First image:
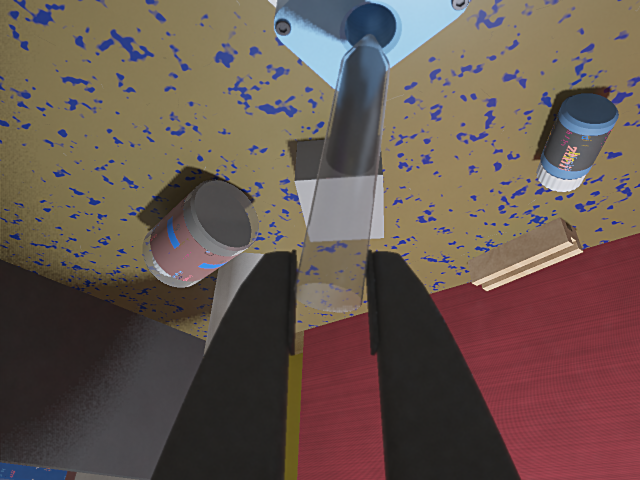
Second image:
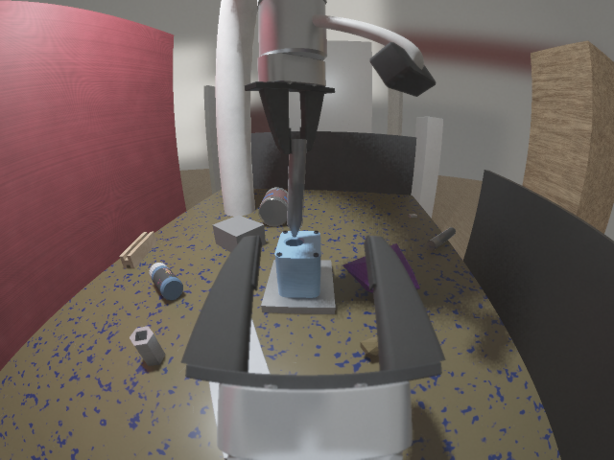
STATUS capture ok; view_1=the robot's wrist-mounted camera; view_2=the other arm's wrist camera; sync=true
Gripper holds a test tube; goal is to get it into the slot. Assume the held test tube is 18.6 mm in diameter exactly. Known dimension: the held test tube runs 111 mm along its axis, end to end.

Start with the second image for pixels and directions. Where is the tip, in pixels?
(294, 237)
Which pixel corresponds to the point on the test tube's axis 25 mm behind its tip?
(295, 216)
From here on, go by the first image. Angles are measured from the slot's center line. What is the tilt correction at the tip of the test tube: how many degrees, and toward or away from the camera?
2.2° away from the camera
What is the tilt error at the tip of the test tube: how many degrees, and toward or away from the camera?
2.2° toward the camera
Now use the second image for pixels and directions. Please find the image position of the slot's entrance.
(294, 241)
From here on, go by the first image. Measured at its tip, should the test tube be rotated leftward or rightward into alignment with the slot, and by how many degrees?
Leftward, 8.1°
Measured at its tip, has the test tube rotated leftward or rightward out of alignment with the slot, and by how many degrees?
Rightward, 8.1°
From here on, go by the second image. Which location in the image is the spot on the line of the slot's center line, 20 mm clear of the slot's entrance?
(293, 225)
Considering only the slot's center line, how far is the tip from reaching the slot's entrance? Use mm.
5.2 mm
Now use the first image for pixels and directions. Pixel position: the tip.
(369, 39)
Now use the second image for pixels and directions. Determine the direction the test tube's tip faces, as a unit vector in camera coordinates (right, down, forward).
[-0.05, 0.96, 0.29]
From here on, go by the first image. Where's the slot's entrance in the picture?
(370, 31)
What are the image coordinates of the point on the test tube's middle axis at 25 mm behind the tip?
(362, 82)
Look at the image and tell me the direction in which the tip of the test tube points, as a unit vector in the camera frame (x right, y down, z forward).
[0.16, -0.85, 0.50]
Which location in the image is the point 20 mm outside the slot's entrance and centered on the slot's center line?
(372, 62)
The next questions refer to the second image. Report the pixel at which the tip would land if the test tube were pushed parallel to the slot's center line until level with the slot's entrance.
(294, 241)
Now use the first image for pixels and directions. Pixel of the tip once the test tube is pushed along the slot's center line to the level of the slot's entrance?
(369, 31)
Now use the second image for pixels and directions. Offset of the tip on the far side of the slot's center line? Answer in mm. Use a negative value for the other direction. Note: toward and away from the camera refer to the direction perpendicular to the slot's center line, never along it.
0.5
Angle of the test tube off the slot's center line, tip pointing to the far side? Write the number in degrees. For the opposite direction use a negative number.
-7.6
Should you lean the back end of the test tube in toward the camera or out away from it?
toward
